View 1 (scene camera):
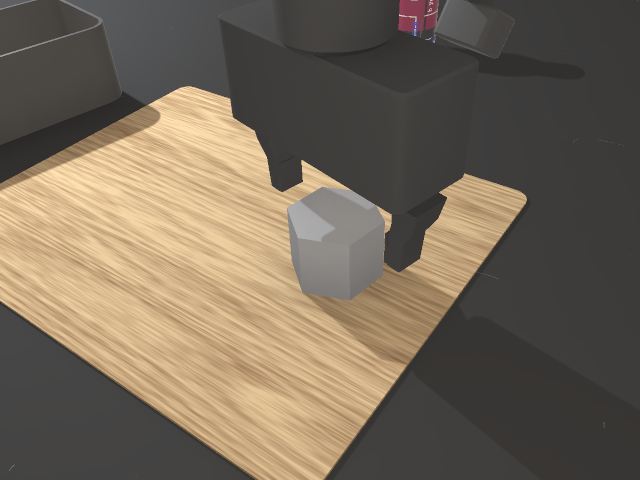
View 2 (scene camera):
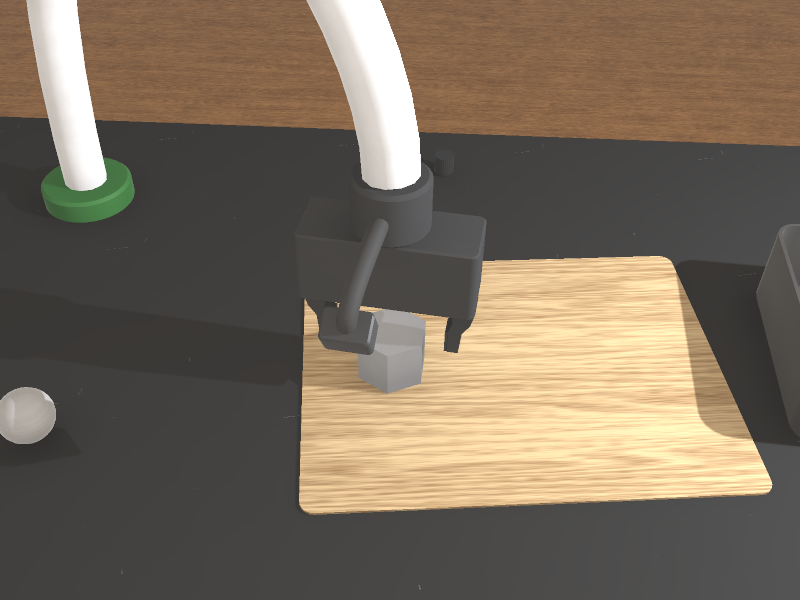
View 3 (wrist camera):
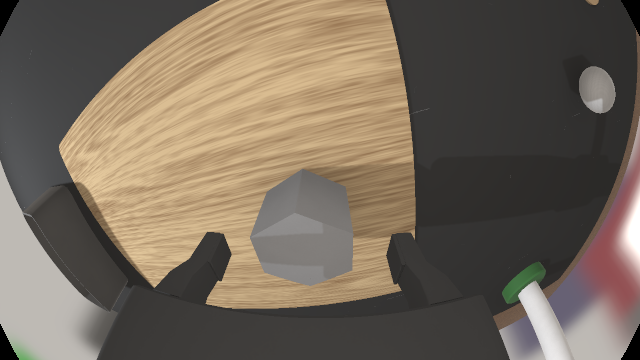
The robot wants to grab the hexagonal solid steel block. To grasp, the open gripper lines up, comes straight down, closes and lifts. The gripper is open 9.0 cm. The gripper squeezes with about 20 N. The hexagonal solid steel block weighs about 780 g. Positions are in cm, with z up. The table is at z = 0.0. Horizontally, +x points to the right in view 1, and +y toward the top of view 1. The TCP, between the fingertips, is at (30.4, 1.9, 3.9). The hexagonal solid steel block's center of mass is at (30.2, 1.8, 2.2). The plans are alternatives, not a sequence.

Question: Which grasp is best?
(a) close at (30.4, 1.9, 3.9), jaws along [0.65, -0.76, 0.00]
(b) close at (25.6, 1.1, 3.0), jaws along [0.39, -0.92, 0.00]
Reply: (a)

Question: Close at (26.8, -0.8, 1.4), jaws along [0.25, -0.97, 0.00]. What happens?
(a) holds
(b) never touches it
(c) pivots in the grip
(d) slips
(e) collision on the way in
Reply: b

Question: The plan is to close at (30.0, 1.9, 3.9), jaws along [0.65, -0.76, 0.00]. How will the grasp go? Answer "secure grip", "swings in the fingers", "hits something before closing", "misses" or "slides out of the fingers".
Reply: secure grip

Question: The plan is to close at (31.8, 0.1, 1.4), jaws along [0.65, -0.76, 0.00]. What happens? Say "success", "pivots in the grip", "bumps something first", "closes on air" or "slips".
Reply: bumps something first

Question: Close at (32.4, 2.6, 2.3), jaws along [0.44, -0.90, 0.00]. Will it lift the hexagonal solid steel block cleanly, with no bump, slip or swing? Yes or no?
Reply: No

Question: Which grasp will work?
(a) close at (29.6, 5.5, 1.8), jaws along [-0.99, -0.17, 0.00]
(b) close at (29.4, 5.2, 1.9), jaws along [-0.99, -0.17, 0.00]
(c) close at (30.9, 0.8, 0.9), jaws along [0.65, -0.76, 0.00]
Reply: (c)

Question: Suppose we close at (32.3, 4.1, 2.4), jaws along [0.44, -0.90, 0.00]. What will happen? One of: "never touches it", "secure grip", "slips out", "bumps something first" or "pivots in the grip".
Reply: slips out

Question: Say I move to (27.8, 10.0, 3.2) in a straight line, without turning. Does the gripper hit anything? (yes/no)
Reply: yes

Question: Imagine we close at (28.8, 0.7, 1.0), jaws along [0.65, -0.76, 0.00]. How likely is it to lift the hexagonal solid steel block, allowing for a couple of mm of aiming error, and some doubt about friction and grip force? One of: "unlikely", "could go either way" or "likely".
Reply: likely

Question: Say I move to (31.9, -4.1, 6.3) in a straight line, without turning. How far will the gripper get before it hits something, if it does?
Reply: All the way

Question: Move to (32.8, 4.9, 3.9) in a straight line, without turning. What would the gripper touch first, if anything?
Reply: Nothing
